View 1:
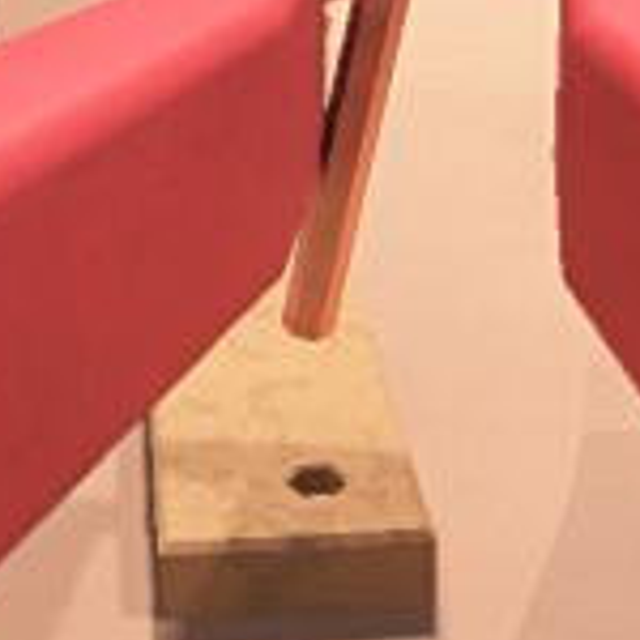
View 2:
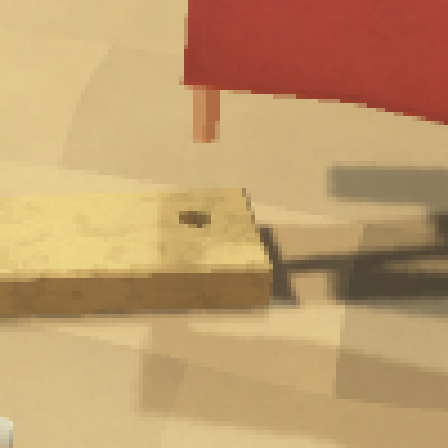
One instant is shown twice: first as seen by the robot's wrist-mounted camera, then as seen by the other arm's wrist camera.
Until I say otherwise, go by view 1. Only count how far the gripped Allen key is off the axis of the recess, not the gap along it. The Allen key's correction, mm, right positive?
0.7 mm

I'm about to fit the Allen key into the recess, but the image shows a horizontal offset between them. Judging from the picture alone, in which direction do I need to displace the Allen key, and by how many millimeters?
Right, 0.7 mm.

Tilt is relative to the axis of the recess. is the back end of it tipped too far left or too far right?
right

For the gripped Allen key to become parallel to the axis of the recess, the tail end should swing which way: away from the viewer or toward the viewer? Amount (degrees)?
1.4° toward

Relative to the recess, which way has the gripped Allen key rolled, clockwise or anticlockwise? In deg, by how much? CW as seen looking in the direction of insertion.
Unclear from this view: somewhere between 32.0° clockwise and 5.0° anticlockwise. A closer look or another angle would help.
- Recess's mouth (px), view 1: x=317, y=479
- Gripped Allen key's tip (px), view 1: x=306, y=332
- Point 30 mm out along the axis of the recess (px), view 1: x=314, y=120
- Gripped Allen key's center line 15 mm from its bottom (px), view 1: x=347, y=148
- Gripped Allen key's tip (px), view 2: x=204, y=138
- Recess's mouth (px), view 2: x=196, y=217
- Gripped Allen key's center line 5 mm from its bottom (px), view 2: x=206, y=103
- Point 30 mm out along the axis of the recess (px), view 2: x=215, y=23
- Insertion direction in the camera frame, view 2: [-0.01, 0.77, 0.64]
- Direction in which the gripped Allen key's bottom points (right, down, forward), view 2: [0.01, 0.88, 0.47]
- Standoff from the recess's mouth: 13.1 mm
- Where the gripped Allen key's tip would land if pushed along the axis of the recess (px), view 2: x=196, y=219
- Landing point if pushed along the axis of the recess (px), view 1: x=308, y=479
